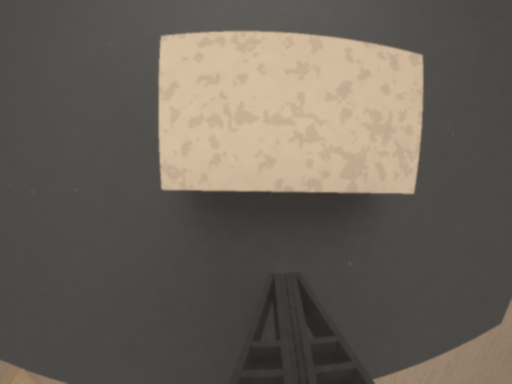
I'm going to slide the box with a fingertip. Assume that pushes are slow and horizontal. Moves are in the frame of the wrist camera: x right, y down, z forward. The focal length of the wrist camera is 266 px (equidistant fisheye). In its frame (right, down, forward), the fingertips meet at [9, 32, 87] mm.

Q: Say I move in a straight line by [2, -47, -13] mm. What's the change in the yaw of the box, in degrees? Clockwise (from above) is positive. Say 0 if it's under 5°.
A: 0
